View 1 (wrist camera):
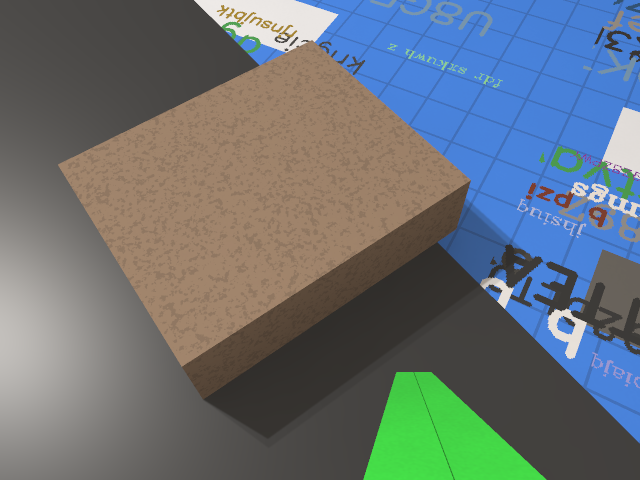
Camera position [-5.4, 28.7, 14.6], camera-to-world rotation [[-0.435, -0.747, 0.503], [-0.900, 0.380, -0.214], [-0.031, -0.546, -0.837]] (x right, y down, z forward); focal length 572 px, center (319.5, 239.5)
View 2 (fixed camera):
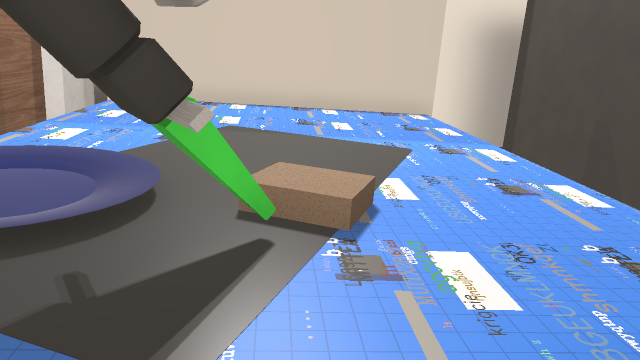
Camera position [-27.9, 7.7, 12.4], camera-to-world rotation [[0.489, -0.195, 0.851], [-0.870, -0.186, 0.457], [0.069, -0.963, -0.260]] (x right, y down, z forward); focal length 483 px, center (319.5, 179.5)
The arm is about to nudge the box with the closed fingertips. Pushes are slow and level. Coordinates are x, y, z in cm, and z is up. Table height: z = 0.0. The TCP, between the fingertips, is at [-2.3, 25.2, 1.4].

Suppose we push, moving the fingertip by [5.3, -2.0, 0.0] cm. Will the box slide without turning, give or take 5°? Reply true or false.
false

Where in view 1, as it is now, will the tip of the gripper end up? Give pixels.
[377, 197]

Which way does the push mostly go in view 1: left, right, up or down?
up
